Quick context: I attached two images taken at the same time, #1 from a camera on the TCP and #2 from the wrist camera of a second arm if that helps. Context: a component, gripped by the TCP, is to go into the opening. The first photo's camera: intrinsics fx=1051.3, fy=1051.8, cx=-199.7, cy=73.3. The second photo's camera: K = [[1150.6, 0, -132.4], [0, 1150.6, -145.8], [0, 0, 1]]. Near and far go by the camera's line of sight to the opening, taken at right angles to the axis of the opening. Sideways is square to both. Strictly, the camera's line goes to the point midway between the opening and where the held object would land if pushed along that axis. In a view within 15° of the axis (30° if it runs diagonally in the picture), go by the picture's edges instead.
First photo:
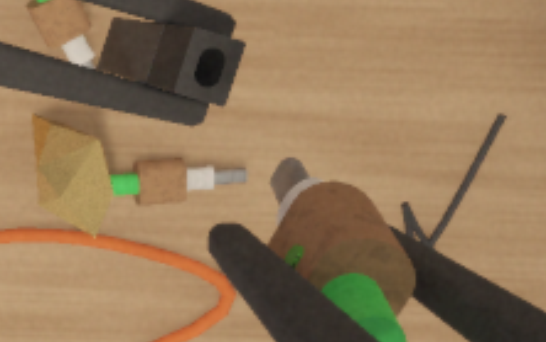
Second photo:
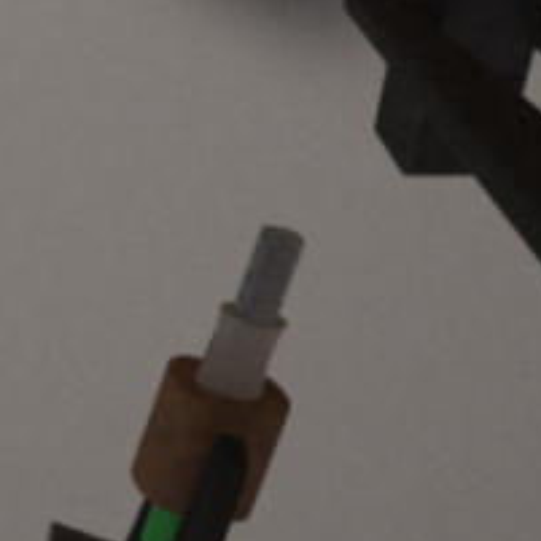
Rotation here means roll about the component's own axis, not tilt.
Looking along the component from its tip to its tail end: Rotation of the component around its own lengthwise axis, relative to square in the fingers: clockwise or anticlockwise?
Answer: Anticlockwise

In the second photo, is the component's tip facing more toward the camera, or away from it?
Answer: Toward

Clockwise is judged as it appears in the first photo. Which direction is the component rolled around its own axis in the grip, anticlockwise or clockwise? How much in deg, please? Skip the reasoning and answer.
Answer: 20° clockwise
